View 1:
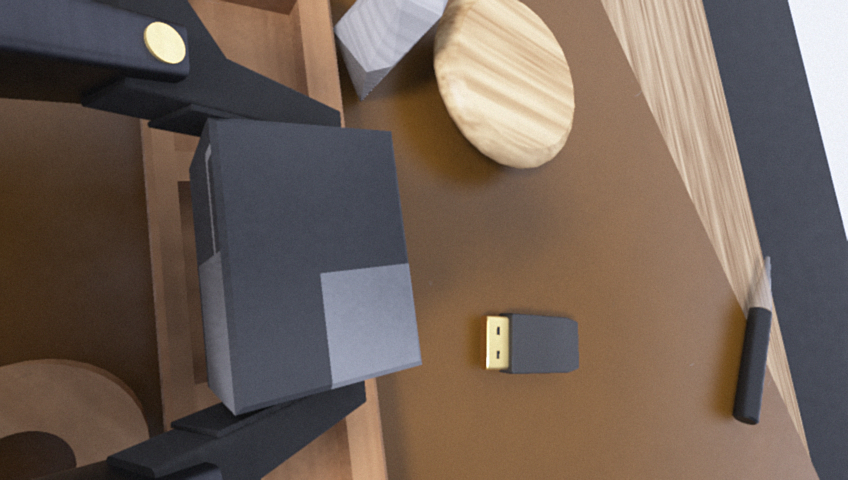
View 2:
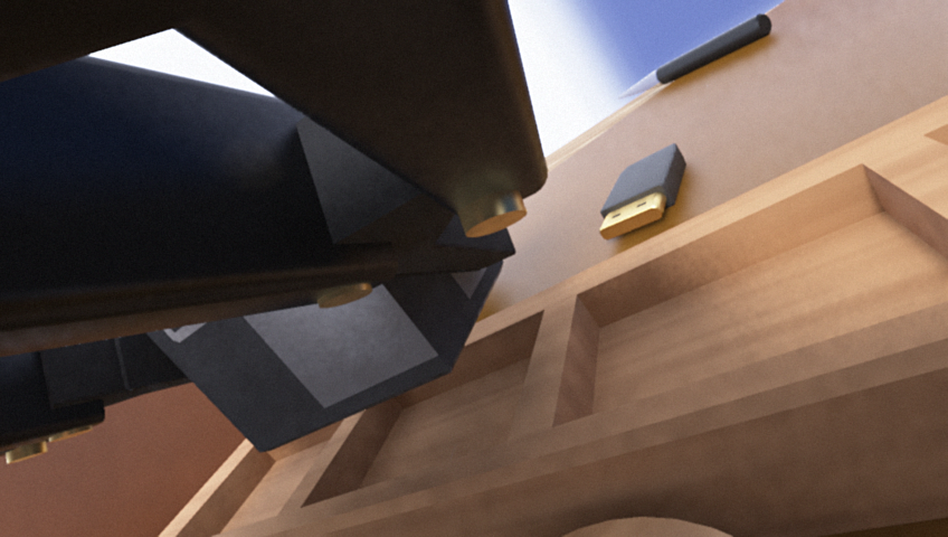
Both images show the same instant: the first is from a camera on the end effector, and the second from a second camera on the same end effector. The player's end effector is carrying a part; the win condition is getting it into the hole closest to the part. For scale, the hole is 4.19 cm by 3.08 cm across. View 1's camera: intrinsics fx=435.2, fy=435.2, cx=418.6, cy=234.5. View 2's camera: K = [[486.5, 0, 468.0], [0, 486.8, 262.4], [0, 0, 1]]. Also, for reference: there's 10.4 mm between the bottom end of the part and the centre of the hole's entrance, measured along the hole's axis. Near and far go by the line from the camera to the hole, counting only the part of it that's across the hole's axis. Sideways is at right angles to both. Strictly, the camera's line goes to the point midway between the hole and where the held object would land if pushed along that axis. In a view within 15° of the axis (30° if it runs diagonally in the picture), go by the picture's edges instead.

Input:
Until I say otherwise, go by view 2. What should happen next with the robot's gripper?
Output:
It's lined up and straight, so push it straight in.
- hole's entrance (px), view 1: (263, 272)
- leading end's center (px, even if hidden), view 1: (277, 267)
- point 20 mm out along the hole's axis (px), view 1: (289, 264)
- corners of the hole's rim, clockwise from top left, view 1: (177, 180), (318, 181), (338, 352), (194, 384)
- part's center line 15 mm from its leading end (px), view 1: (299, 260)
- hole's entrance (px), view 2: (427, 404)
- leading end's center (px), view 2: (389, 358)
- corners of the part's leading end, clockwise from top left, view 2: (353, 349), (501, 270), (451, 372), (270, 450)
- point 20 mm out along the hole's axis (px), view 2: (352, 314)
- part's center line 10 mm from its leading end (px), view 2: (351, 311)
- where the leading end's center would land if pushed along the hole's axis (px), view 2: (427, 403)
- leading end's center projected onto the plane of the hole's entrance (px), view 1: (264, 271)
